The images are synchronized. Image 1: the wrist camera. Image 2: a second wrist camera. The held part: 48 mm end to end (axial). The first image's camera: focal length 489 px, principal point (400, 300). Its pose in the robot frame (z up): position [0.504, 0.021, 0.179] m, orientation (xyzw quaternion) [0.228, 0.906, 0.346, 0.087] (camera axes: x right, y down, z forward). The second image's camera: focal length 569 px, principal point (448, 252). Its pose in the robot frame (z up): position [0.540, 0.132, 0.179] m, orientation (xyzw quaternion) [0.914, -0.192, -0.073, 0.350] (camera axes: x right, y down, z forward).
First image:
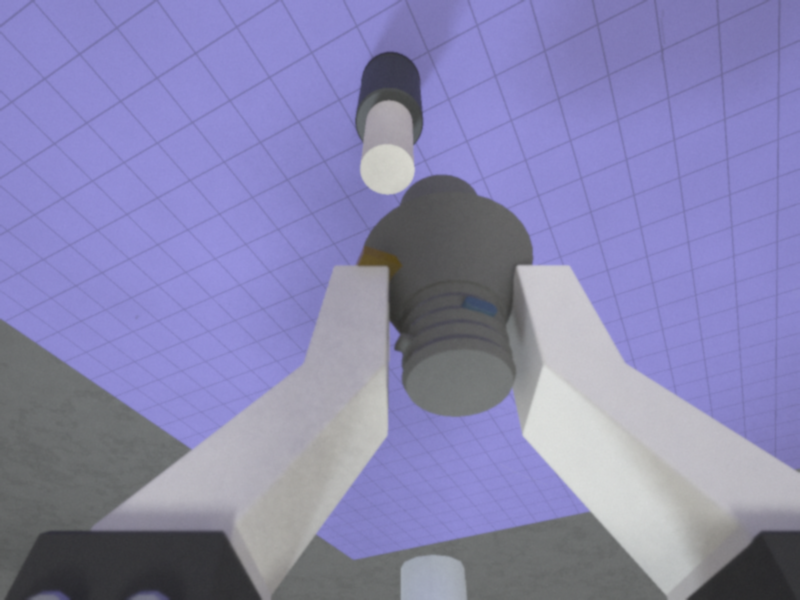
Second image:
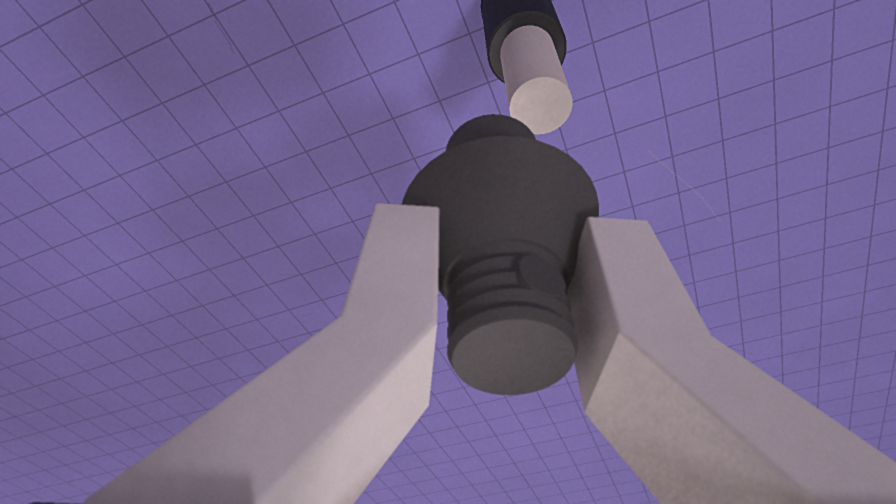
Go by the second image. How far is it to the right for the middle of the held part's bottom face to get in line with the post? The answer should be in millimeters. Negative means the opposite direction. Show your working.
Leading end at (491, 155), post at (540, 106)
Gap along the axis ≈ 20.2 mm
Pushed straight on, it lands at (486, 105)
Its miss has a component of 53.5 px to the left
Scale that way ≈ 4.66 px/mm
Offset = 53.5 / 4.66 = 11.5 mm
Answer: +11.5
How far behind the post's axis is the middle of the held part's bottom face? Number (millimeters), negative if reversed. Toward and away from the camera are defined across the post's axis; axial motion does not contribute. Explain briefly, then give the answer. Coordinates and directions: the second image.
The second image: leading end at (491, 155), post at (540, 106)
The first image: leading end at (439, 210), post at (387, 170)
Let g be the gap along the axis, d the offset away from the second image's camera, and s the offset to the right in the second image
s ≈ -11.5 mm
In the second image it looks 6.1 mm out along the axis: 0.48 g + 0.87 d + 0.08 s = 6.1
In the first image it looks 8.0 mm out along the axis: 0.45 g - 0.83 d + 0.32 s = 8.0
Solving: g = 20.2 mm, d = -3.1 mm
Answer: -3.1
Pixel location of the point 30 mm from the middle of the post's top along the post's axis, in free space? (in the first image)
(384, 238)
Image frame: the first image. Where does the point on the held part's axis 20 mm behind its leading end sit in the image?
(445, 266)
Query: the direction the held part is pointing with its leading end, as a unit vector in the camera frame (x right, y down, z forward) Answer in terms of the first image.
[0.00, -0.67, 0.74]
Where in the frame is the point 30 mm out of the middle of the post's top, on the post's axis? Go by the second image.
(561, 187)
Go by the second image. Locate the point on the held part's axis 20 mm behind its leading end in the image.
(498, 221)
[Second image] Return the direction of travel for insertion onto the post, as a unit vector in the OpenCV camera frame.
[0.00, -0.67, 0.74]
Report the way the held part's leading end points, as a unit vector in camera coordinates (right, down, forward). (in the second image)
[0.00, -0.67, 0.74]
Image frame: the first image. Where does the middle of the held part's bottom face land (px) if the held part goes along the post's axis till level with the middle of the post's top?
(434, 167)
